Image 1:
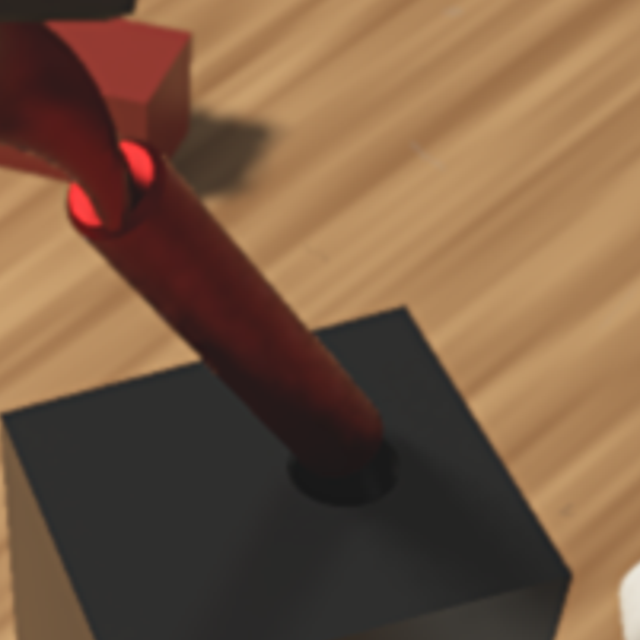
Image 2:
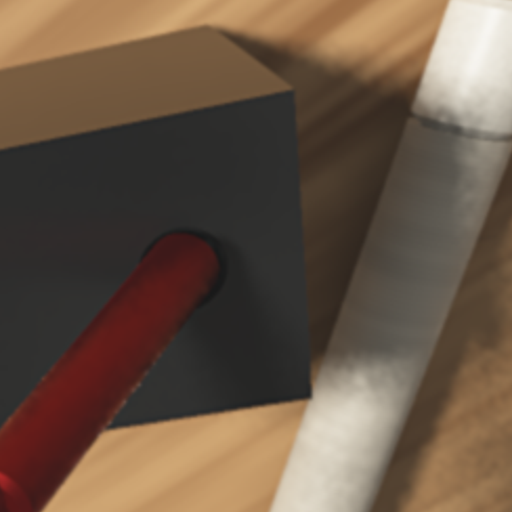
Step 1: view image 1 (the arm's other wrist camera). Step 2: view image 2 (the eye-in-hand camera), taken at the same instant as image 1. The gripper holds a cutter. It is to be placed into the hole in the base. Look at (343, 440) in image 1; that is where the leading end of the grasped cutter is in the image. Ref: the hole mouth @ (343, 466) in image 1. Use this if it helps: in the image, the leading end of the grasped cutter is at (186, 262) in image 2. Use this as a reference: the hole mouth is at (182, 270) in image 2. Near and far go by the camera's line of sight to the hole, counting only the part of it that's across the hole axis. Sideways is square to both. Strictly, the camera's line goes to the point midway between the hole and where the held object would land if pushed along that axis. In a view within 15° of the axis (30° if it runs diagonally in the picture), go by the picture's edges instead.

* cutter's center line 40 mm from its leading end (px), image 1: (87, 158)
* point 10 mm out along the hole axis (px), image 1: (357, 361)
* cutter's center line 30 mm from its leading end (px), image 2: (34, 453)
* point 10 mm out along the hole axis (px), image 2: (199, 305)
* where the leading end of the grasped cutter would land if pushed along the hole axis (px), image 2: (184, 258)
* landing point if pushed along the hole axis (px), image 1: (341, 454)
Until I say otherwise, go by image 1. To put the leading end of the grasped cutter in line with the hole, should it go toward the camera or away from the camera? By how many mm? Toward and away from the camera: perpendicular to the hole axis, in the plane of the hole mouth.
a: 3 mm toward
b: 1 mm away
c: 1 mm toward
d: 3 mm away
c
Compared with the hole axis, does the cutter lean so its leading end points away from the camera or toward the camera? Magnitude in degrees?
away, 22°
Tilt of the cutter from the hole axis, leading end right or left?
right
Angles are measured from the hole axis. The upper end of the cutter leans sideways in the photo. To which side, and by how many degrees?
Left, 22°
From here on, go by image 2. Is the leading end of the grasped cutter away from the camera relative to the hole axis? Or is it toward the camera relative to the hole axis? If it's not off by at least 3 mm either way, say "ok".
ok
